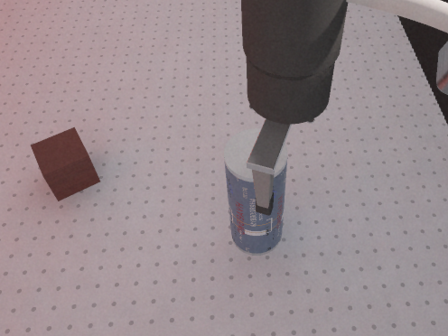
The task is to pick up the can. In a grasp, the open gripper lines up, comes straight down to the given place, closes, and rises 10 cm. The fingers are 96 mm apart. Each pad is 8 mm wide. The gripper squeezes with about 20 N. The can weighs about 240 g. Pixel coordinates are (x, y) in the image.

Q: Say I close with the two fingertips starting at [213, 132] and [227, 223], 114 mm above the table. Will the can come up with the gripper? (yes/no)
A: no
